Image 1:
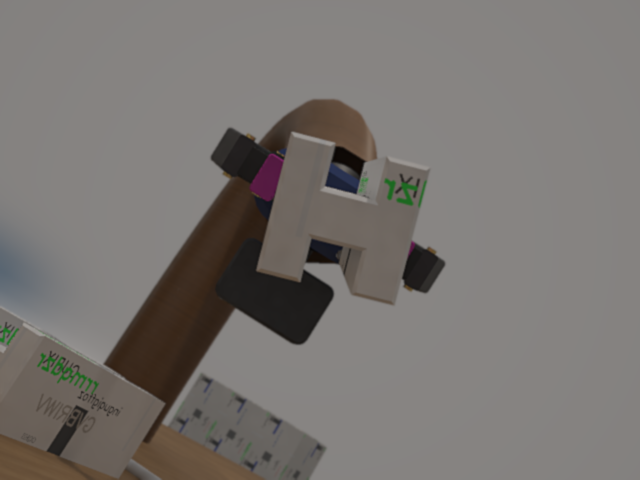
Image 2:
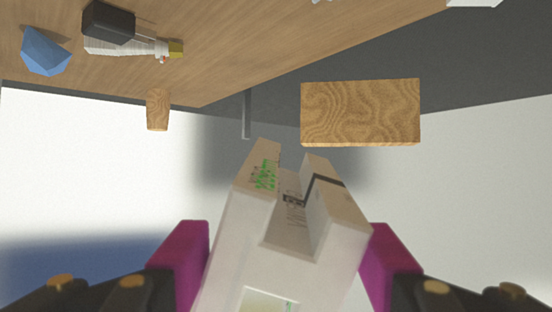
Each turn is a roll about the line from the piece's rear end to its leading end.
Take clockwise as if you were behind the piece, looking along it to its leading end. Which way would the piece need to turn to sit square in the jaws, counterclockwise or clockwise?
Counterclockwise
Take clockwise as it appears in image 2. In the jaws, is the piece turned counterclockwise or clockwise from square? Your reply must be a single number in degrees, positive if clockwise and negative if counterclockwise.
18
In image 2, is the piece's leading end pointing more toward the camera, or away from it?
Away
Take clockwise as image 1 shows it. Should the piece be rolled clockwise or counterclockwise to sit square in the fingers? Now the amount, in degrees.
Clockwise, 18 deg
